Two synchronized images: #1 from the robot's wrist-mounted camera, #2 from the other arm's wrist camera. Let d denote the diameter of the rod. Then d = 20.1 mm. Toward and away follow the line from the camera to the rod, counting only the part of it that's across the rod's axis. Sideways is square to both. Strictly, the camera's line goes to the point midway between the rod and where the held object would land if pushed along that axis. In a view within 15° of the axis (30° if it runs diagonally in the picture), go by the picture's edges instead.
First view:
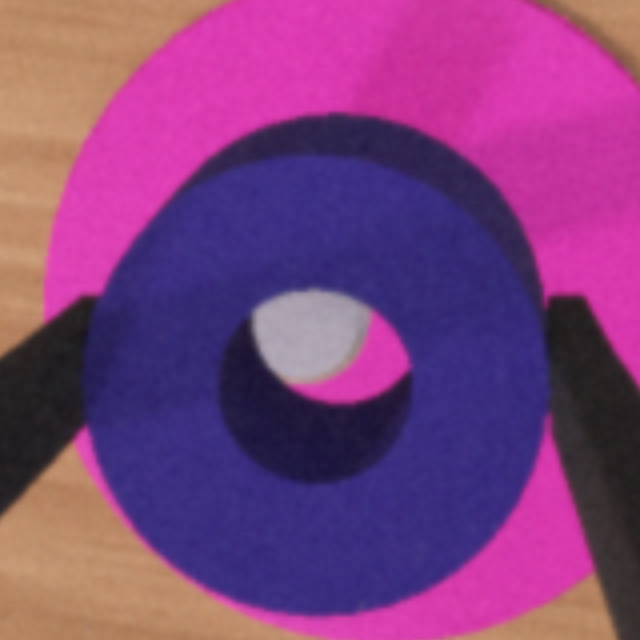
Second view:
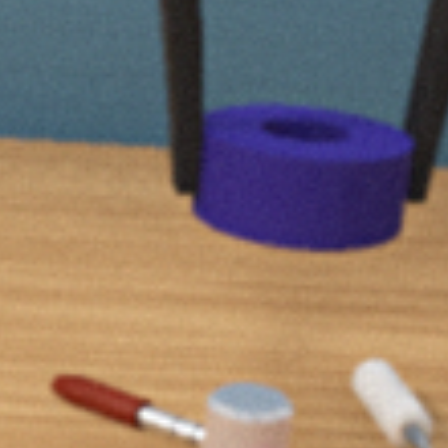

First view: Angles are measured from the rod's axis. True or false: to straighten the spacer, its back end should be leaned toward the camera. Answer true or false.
true

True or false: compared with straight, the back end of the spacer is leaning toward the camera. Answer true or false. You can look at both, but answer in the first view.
false

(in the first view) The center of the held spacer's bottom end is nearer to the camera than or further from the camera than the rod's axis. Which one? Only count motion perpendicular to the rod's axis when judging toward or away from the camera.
Nearer

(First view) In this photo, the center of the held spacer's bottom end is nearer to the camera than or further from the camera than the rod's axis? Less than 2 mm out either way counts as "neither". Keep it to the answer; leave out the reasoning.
Nearer
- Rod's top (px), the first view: (300, 320)
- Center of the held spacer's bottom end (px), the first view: (339, 317)
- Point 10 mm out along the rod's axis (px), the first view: (290, 343)
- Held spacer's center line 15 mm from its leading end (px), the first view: (321, 366)
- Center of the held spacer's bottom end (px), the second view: (297, 216)
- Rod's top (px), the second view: (250, 397)
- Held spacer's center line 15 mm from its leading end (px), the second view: (303, 154)
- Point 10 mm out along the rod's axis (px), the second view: (254, 357)
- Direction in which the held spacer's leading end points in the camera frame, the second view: [-0.08, 0.92, 0.38]
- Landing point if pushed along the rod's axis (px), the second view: (279, 374)
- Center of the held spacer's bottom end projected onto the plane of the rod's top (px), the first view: (370, 228)

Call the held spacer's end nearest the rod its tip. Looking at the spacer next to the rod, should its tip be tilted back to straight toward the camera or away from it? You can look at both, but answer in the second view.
Its tip should be tilted back toward the camera.

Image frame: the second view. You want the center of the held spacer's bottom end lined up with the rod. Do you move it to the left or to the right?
Left

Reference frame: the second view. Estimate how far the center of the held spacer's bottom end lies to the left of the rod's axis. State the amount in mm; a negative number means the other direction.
-6.2
